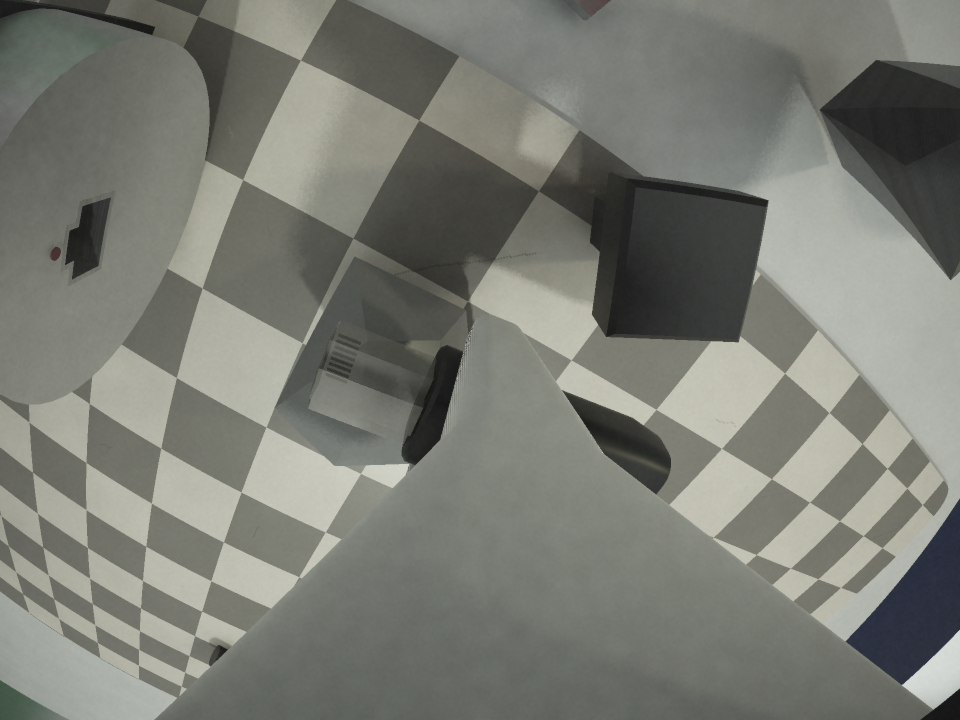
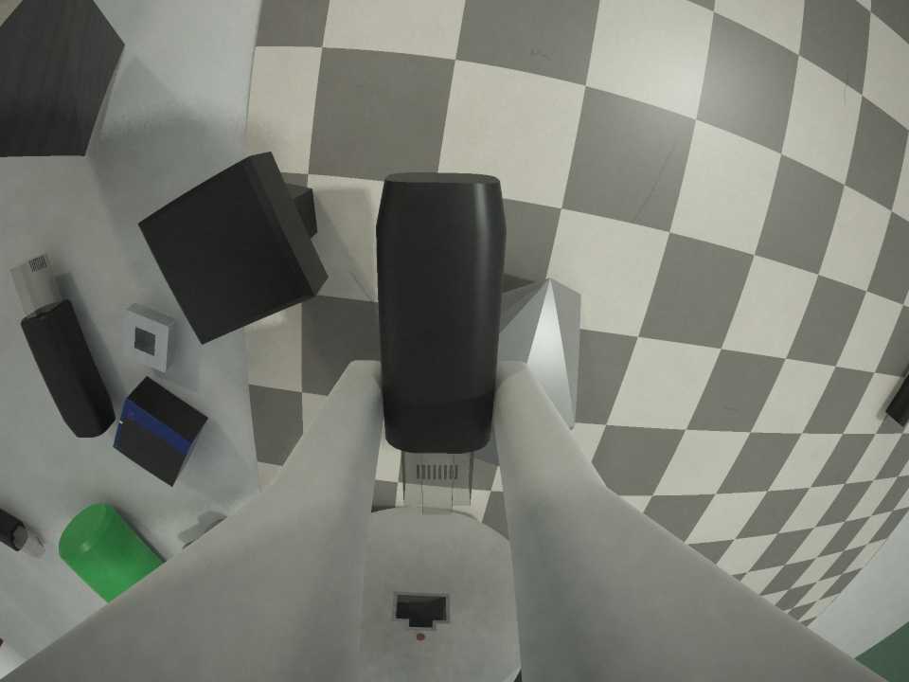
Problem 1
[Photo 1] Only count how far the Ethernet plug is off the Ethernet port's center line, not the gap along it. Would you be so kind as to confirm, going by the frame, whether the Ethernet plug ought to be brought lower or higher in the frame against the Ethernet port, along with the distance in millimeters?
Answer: Higher, 2 mm
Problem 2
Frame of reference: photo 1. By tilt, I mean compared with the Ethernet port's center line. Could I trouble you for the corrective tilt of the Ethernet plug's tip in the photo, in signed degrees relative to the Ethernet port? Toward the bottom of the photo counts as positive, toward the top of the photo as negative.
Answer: -3°
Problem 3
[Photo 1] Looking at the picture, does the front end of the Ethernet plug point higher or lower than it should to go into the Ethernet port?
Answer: lower
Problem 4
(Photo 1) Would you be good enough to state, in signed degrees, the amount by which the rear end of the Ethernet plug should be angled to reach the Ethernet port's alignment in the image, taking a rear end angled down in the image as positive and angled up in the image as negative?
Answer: +3°
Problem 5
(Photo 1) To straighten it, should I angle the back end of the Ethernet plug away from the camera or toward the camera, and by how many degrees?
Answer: Away from the camera, 2 degrees
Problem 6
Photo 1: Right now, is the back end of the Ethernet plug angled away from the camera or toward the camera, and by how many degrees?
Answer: Toward the camera, 2 degrees
